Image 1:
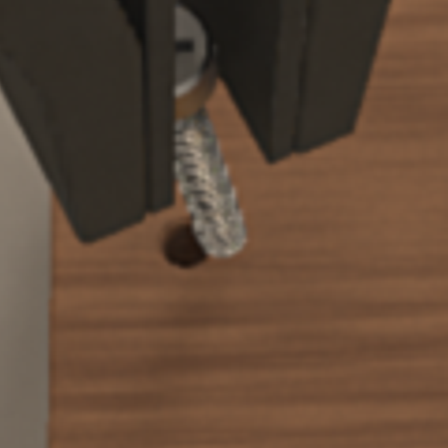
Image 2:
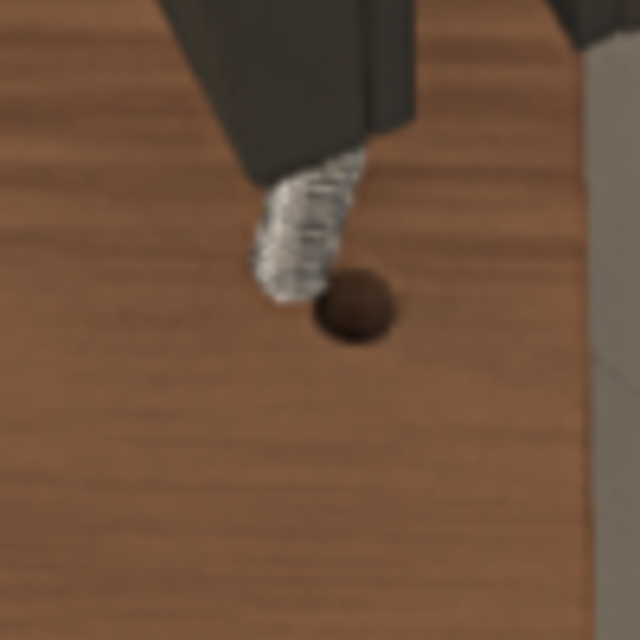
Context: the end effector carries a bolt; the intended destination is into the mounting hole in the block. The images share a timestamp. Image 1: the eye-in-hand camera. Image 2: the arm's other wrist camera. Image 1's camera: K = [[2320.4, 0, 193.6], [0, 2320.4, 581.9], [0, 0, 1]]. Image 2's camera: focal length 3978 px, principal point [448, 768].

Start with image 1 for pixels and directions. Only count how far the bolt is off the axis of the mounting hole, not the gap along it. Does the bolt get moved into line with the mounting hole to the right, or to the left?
left
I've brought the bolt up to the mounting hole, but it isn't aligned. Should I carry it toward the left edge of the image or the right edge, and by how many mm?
The left edge, 3 mm
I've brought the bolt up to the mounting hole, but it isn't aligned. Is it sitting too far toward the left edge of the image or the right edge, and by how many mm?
The right edge, 3 mm
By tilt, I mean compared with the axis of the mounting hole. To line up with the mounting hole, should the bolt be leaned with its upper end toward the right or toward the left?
Its upper end should be leaned toward the right.
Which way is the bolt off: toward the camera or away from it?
Toward the camera, 1 mm.
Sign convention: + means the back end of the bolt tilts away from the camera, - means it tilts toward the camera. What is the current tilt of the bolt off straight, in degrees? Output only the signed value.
-3
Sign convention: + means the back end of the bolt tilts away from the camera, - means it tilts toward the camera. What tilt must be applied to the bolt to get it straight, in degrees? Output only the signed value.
+3
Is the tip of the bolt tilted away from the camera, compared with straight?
Yes
